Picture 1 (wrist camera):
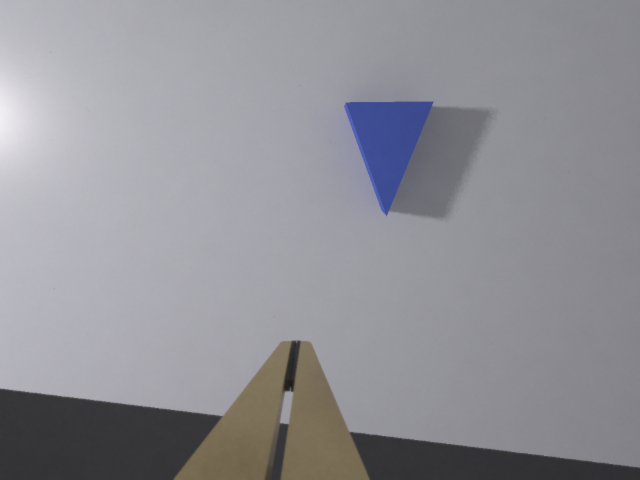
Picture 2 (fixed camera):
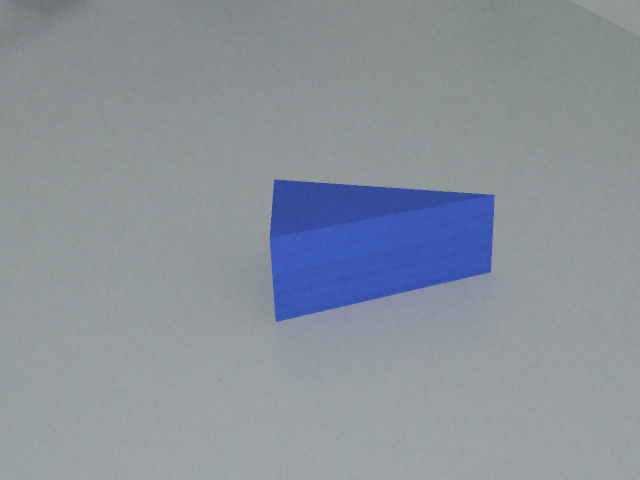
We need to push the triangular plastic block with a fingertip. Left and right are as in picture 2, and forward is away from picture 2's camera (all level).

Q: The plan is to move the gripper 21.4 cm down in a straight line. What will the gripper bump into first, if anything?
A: The table
